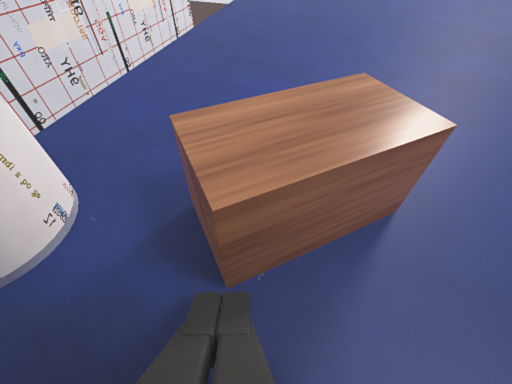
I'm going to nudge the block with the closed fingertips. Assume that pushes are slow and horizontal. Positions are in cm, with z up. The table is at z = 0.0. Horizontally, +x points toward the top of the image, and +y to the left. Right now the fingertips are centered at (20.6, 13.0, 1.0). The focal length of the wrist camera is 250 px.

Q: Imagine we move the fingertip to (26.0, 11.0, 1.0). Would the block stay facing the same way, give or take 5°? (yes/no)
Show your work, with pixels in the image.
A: The push goes from (223, 306) to (272, 194).
In the image, it goes mostly up.
The center of mass is at (301, 171). Projected to the push's height, it's at (296, 195).
The push's line passes left of the center of mass.
Pushing up, left of the center of mass, turns it clockwise.
Answer: no

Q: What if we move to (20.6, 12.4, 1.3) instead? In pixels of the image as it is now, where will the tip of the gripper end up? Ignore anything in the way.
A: (240, 303)
